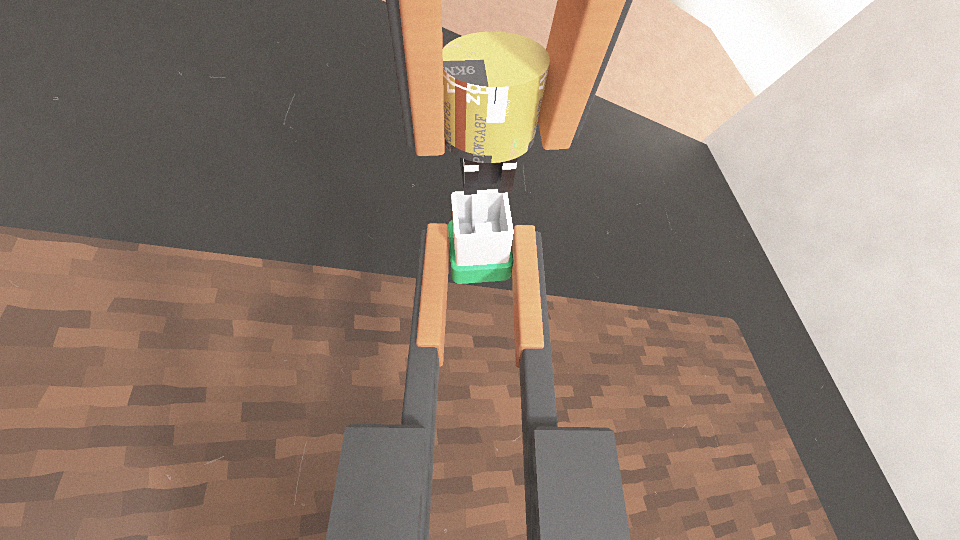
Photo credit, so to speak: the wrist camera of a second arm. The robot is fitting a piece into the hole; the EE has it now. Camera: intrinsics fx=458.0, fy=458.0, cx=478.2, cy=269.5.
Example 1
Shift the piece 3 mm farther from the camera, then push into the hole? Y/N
No. That move goes the wrong way. Shift the piece 3 mm closer to the camera. Then guide it straight in.
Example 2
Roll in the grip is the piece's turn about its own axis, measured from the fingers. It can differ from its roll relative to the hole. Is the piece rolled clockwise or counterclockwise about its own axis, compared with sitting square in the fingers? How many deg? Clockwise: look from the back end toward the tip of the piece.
0°
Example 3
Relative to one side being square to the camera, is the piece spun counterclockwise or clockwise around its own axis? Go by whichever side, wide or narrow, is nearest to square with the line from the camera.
counterclockwise
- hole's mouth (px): [481, 212]
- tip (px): [485, 176]
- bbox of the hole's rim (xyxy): [456, 192, 508, 234]
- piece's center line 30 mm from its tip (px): [493, 76]
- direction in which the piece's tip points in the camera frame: [-0.04, 0.49, 0.87]
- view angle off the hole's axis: 36°
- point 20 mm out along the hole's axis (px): [484, 163]
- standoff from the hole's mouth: 12 mm
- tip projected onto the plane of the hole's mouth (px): [483, 204]
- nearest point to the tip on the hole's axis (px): [483, 185]
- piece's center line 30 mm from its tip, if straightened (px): [490, 77]
